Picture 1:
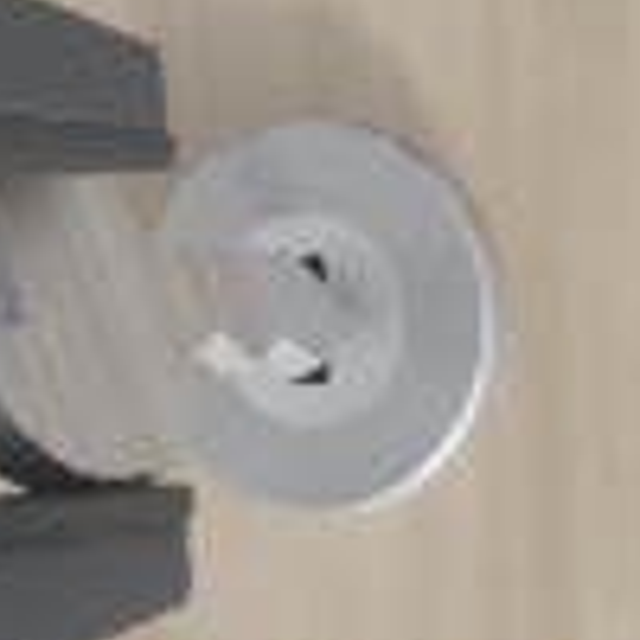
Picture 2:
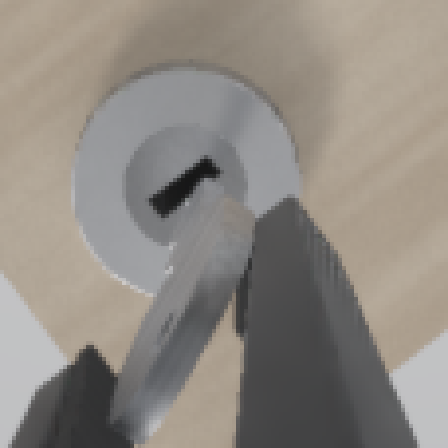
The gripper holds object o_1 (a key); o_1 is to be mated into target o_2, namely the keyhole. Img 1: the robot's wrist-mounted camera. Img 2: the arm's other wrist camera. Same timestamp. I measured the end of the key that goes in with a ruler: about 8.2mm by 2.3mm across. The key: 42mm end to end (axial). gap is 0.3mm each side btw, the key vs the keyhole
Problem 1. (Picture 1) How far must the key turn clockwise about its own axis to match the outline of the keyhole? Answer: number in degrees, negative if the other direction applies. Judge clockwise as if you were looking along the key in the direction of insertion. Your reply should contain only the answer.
22
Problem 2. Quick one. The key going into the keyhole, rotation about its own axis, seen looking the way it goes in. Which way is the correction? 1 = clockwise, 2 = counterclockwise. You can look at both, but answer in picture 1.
1
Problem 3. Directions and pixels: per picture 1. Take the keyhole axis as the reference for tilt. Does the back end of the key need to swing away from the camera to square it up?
No
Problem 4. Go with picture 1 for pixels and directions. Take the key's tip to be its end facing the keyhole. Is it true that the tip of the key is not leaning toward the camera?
No
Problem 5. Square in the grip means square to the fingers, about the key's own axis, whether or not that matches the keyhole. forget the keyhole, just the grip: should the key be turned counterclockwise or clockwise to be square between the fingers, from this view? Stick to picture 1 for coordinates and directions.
clockwise
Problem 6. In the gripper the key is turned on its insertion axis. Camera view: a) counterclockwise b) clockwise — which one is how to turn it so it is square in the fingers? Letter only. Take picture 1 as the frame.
b
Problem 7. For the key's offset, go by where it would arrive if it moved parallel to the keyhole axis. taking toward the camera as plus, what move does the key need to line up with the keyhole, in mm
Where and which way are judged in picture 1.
-2 mm
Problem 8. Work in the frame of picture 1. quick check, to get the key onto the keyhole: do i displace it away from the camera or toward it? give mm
away from the camera, 2 mm
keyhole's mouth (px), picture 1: [308, 320]
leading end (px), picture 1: [323, 315]
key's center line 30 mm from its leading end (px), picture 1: [61, 310]
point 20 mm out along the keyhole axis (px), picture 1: [156, 322]
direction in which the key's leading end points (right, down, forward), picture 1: [0.35, -0.10, 0.93]
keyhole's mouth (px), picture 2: [185, 186]
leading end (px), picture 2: [197, 205]
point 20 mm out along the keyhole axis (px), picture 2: [177, 256]
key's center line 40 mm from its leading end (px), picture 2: [177, 350]
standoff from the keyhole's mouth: 2 mm
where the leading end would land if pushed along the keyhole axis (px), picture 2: [197, 199]
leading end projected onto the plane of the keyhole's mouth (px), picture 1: [336, 315]
